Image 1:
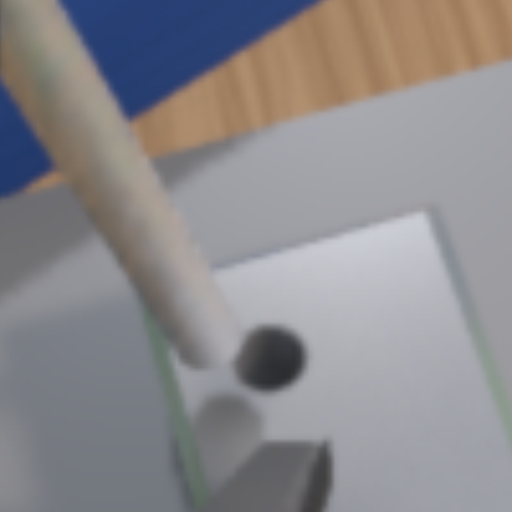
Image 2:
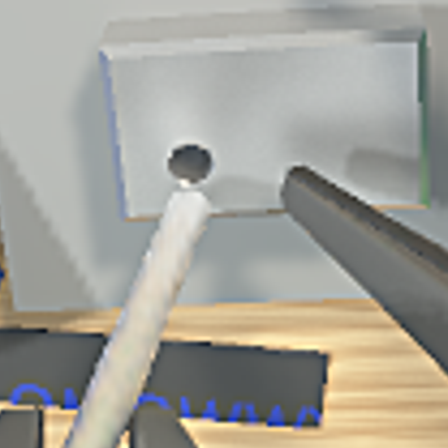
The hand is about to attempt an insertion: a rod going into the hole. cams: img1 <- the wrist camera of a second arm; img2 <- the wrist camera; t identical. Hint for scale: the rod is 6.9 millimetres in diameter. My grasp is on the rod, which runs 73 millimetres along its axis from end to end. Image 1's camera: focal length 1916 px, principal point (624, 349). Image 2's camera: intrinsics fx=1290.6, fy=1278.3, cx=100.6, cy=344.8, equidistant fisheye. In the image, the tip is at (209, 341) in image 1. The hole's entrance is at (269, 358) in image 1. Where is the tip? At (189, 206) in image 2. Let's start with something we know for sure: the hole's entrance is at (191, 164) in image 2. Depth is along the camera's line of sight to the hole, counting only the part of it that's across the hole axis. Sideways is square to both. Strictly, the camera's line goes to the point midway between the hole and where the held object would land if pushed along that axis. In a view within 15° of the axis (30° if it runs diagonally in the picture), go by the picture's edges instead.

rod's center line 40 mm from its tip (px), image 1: (42, 62)
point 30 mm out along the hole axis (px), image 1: (219, 200)
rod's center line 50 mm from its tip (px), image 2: (108, 405)
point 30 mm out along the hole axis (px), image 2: (178, 244)
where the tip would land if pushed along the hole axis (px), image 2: (192, 191)
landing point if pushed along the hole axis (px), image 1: (220, 370)
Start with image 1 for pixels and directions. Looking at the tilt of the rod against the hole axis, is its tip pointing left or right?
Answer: right
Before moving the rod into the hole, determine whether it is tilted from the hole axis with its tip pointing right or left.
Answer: right
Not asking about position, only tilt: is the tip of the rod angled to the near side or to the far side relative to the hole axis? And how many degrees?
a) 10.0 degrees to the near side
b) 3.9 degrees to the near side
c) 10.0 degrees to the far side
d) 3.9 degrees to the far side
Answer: a
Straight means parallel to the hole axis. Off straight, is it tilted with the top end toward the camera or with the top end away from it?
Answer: Top away
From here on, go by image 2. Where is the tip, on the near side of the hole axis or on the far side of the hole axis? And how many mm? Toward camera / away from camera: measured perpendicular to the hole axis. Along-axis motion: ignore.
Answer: far side, 4.8 mm
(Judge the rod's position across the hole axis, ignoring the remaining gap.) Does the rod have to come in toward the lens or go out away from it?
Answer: in
